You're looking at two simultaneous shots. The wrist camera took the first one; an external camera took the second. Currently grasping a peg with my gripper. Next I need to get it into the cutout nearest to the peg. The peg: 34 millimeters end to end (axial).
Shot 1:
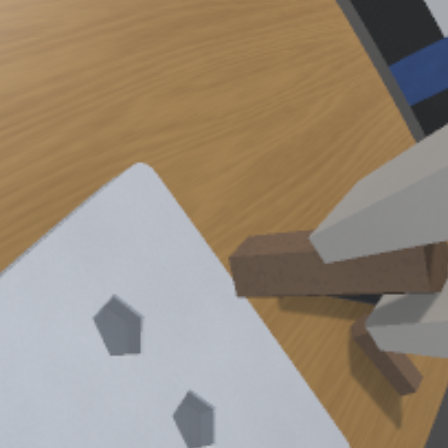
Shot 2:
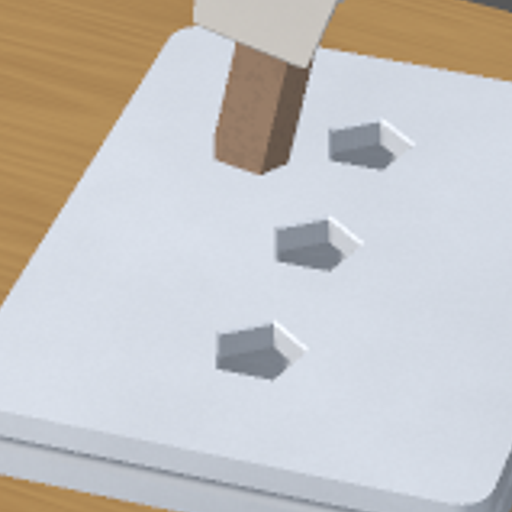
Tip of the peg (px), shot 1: (249, 269)
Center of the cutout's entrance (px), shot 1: (121, 328)
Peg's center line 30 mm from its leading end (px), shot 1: (411, 260)
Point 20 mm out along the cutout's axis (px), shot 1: (189, 297)
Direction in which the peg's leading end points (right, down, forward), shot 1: [-0.78, -0.02, 0.63]
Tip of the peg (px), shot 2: (247, 155)
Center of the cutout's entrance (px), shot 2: (258, 349)
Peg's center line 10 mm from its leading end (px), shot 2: (262, 90)
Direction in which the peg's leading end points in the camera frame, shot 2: [-0.23, 0.86, 0.46]
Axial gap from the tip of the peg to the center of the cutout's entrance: 33.6 mm
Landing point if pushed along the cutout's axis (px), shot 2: (250, 347)
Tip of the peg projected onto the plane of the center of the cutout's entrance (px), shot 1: (125, 325)
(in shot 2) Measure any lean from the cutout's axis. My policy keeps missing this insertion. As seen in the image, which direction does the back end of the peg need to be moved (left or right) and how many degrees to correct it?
Left, 13 degrees
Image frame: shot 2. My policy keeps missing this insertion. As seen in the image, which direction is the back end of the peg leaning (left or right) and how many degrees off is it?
Right, 13 degrees
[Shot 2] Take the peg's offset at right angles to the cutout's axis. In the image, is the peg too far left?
Yes
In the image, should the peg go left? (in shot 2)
No
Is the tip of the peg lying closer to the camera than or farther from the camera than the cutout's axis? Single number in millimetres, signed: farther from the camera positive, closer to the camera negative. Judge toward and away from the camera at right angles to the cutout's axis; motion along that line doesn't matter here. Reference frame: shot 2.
0.6
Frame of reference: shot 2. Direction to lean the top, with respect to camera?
Toward the camera.
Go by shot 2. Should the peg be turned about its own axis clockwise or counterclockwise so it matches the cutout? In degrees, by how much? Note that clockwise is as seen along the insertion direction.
0 deg
